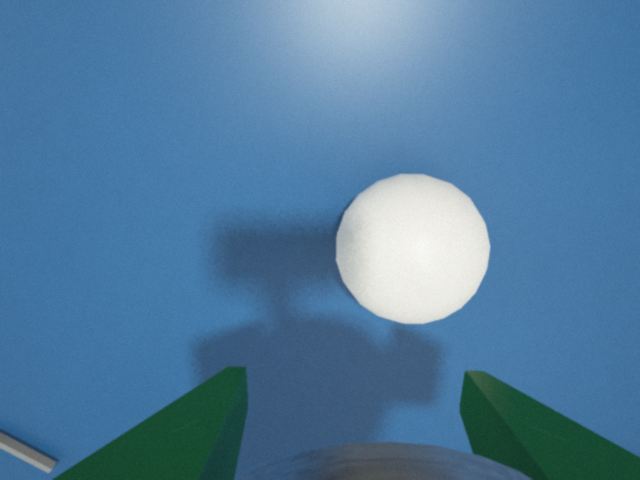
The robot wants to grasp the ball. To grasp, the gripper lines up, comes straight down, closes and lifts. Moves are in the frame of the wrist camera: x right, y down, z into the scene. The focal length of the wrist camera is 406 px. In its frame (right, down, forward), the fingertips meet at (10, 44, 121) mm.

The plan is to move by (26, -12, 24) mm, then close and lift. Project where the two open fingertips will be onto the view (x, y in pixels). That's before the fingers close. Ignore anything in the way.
(333, 328) and (512, 331)

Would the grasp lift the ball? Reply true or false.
false

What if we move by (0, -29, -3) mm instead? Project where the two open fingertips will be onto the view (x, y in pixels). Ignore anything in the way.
(245, 288) and (465, 292)

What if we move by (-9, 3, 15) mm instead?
(229, 378) and (420, 381)

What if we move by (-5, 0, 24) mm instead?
(246, 362) and (425, 365)
